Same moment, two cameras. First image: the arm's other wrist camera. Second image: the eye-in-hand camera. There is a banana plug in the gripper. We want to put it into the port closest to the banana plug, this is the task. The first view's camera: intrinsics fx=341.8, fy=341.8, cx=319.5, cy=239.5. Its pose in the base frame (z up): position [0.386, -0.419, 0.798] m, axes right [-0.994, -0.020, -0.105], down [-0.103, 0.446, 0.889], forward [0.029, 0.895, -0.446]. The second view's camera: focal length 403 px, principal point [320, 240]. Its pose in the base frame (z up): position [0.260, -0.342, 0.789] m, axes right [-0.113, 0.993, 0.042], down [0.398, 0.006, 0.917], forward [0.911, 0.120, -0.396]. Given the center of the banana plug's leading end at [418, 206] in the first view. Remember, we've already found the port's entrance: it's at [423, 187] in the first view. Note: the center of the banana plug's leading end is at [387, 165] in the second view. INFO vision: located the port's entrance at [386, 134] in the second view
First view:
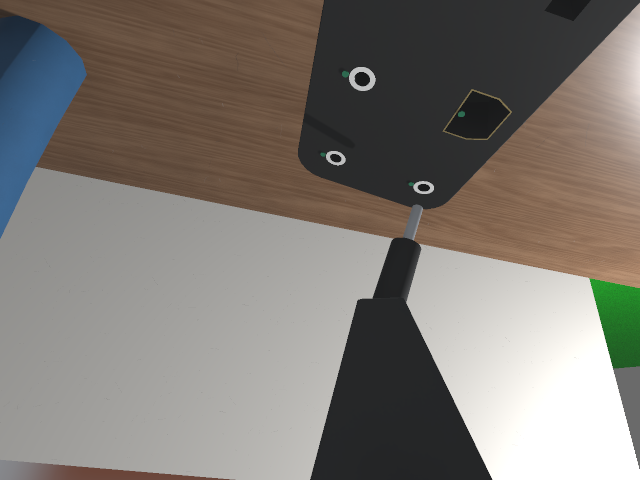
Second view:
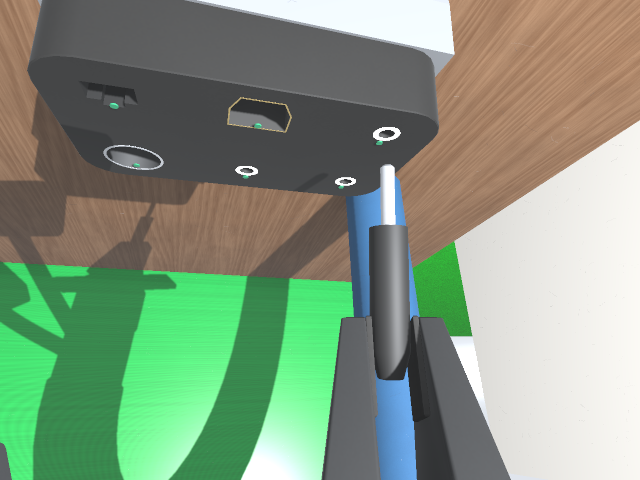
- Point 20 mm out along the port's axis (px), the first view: [417, 230]
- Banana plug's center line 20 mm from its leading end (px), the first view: [404, 250]
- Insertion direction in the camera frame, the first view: [0.26, -0.85, 0.46]
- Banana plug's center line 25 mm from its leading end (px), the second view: [388, 252]
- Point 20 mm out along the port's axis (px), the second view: [389, 199]
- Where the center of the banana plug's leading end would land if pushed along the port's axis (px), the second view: [385, 135]
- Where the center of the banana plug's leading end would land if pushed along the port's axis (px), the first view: [421, 187]

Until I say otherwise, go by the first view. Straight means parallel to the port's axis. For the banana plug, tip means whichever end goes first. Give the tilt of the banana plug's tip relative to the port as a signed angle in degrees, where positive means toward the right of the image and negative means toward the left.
+6.4°

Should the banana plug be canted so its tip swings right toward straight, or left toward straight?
Left

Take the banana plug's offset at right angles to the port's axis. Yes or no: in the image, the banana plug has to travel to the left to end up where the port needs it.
No
